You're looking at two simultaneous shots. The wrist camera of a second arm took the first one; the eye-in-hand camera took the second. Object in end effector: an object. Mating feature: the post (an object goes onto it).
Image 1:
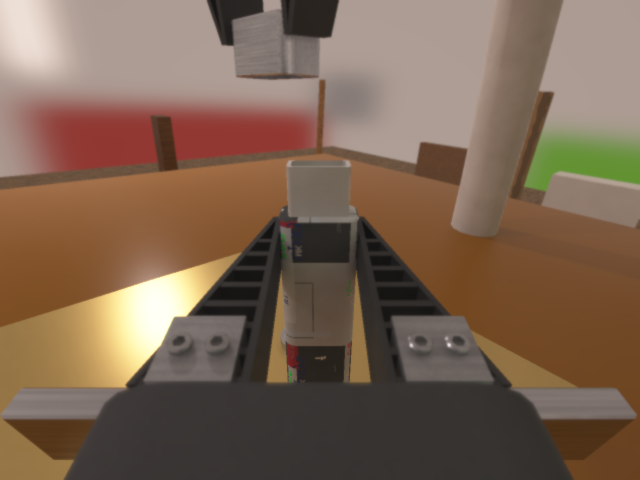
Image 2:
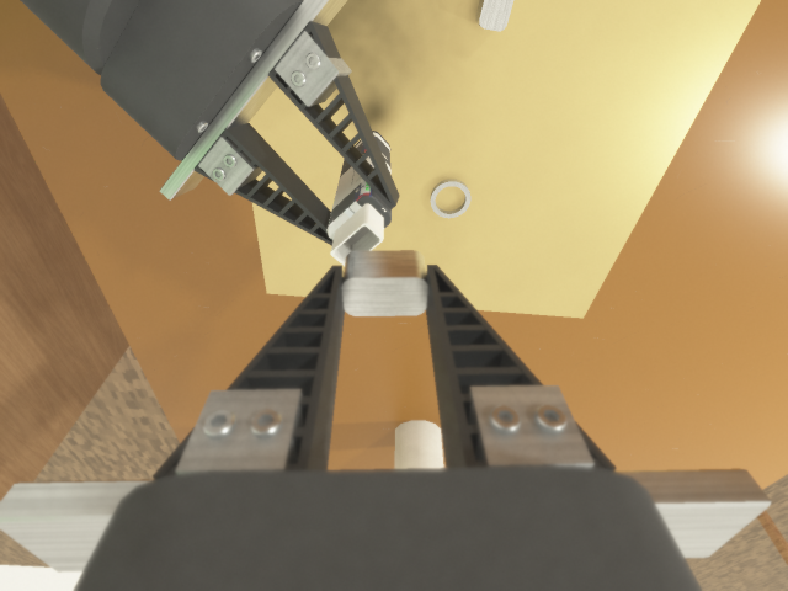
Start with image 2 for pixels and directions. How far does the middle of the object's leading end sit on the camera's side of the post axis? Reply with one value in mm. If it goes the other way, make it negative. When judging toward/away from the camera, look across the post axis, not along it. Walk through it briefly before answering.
Image 2: leading end at [385, 269], post at [356, 246]
Image 1: leading end at [276, 77], post at [318, 163]
Let g be the gap along the axis, d the offset away from image 2's camera, and s the offset to the right in image 2
s ≈ 10.6 mm
In image 2 it looks 6.1 mm out along the axis: 0.53 g + 0.85 d - 0.06 s = 6.1
In image 1 it looks 25.0 mm out along the axis: 0.98 g + 0.14 d + 0.15 s = 25.0
Solving: g = 25.0 mm, d = -7.7 mm
Final answer: 7.7
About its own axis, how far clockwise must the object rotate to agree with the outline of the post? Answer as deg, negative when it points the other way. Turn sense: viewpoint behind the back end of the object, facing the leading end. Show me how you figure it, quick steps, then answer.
Across its leading end, its midline runs from [346, 269] to [423, 268]
Matched to the post, that would run from [358, 289] to [414, 246]
So it's rolled about 43° clockwise
Final answer: -43
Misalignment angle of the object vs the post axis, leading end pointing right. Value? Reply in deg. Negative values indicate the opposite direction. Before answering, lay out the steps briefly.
Leading end at [385, 269]
10 mm back along its center line: [385, 288]
If it were straight, that would be at [384, 287]
The difference has a component of 0.3 px right
At about 3.24 px/mm, that's 0.3 / 3.24 = 0.1 mm
Its back end leans asin(0.1 / 10) = 1° that way, so its leading end points left
Final answer: -1
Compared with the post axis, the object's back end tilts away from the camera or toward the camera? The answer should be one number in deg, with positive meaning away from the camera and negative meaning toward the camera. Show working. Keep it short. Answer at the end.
If it were straight, the object would be seen about 35° from end-on
It's seen about 37° from end-on
Its back end leans 37 - 35 = 2° away from the camera, so its leading end points toward the camera
Final answer: 2
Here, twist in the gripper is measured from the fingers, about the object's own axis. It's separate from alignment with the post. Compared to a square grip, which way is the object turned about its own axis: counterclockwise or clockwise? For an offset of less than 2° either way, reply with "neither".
neither
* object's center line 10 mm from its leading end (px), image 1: [275, 38]
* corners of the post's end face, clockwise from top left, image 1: [288, 160], [348, 160], [351, 166], [285, 166]
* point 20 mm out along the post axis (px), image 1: [318, 95]
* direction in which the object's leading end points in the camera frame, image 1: [-0.02, 0.92, 0.40]
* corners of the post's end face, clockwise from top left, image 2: [328, 253], [365, 221], [384, 239], [348, 269]
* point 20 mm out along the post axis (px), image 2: [353, 276]
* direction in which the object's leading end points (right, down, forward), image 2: [-0.02, -0.65, 0.76]
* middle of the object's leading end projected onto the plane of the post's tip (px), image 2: [385, 231]
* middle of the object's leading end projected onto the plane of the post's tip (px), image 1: [280, 161]
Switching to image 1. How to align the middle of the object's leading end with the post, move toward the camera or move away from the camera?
toward
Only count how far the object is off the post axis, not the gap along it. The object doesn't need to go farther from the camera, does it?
No, it doesn't.
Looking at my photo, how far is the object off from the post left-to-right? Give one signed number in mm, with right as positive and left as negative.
-12.5 mm
